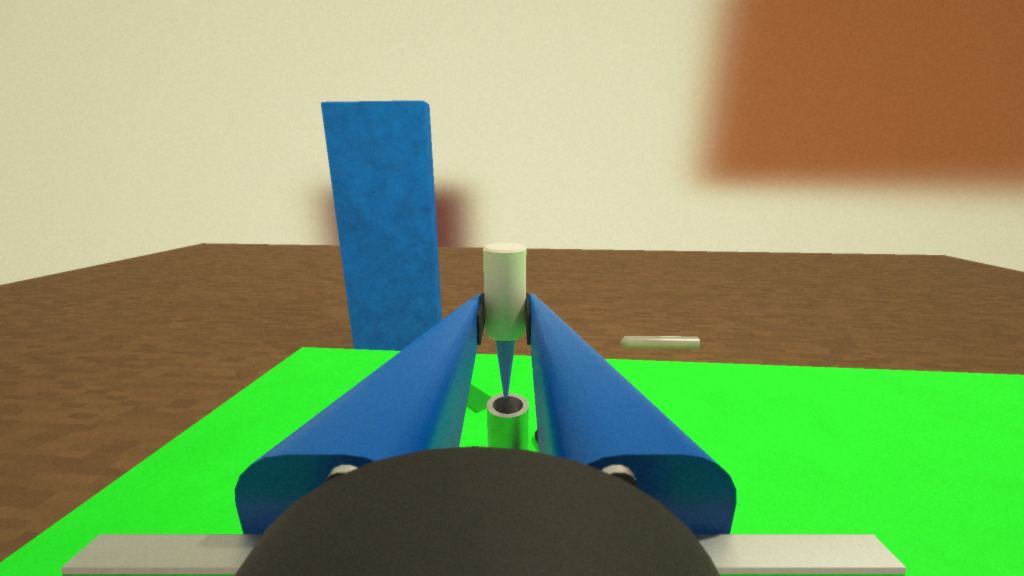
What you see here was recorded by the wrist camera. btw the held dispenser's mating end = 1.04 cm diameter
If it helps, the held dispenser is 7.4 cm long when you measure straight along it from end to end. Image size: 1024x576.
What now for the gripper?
It's lined up and straight, so guide it straight in.
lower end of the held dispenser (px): [505, 397]
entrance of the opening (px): [507, 404]
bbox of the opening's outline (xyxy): [492, 396, 523, 413]
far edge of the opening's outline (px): [507, 396]
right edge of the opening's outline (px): [523, 404]
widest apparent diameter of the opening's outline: 30 px
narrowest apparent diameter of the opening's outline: 18 px
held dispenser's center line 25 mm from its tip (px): [505, 350]
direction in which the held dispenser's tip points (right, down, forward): [0.00, 0.96, 0.29]
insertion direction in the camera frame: [0.00, 0.96, 0.29]
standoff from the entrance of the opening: 4.4 mm
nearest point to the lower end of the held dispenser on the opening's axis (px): [507, 396]
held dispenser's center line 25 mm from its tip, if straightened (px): [505, 350]
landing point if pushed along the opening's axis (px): [505, 405]
